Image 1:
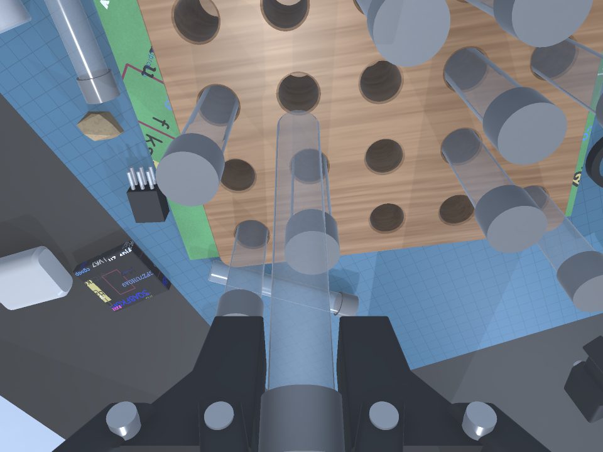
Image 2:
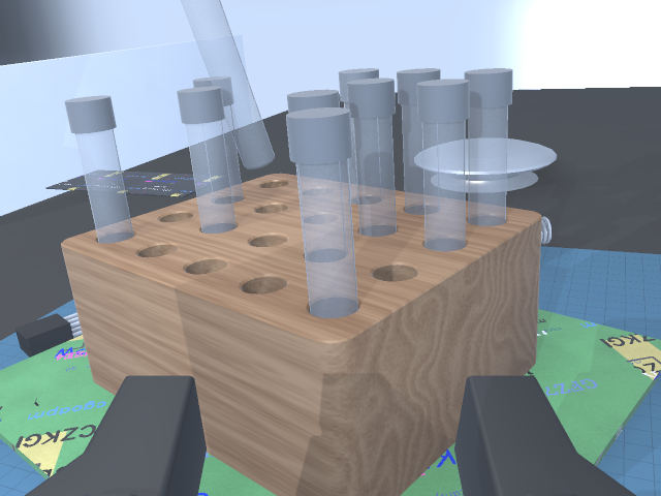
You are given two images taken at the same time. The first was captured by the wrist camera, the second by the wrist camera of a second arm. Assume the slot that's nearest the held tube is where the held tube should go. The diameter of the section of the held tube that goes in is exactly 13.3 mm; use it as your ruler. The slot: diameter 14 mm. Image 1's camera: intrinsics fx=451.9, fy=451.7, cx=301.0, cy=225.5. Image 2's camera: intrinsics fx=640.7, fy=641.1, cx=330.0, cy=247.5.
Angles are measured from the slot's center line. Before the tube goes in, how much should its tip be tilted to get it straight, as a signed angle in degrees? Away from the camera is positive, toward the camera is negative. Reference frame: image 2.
-9°
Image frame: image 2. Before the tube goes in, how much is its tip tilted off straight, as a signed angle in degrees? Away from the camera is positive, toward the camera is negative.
+9°
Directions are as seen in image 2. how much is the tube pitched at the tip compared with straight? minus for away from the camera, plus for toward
-9°
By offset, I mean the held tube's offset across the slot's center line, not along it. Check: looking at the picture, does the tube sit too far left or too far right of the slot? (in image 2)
Too far left
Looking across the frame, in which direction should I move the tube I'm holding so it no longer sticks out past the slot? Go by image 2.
To the right.
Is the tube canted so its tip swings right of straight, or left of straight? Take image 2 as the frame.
Right
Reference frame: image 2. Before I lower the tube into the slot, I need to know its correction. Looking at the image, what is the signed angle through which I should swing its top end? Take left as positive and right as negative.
-13°
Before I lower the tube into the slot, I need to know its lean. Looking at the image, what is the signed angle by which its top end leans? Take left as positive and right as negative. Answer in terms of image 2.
13°
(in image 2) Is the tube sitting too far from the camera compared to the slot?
No
